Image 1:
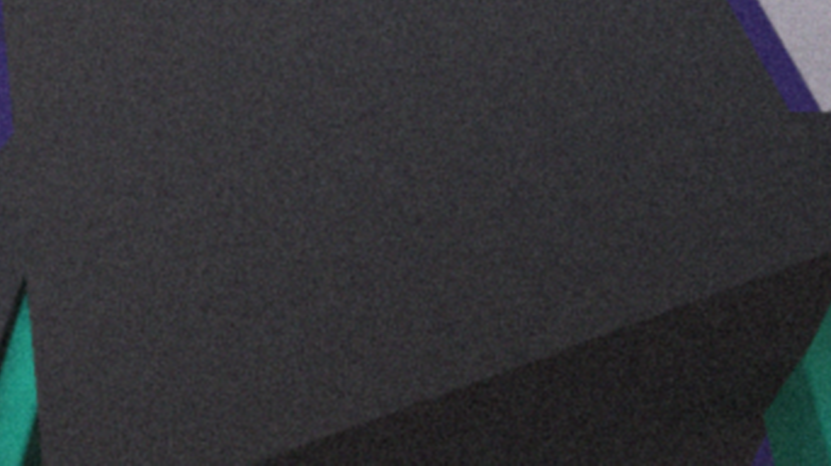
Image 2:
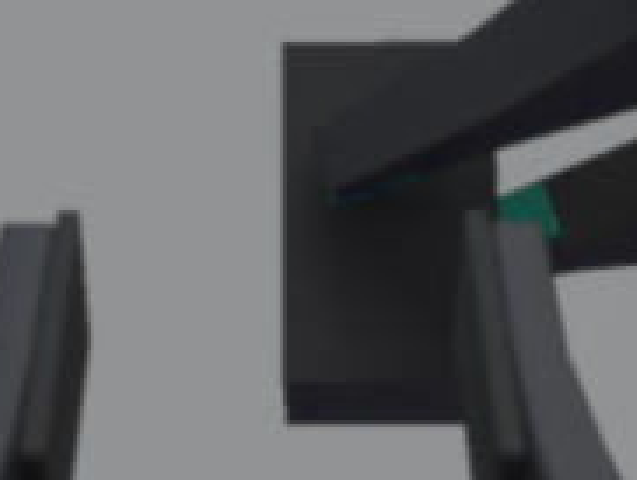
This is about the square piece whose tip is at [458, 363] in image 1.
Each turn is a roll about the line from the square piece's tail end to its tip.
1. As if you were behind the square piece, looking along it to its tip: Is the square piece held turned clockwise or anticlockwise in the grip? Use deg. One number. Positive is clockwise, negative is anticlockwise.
-17

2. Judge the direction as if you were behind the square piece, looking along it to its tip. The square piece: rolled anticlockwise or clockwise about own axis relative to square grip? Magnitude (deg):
Anticlockwise, 17 degrees

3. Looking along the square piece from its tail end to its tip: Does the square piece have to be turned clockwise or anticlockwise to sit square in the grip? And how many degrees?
Clockwise, 17 degrees

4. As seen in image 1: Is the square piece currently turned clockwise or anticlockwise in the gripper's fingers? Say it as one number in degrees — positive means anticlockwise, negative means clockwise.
17
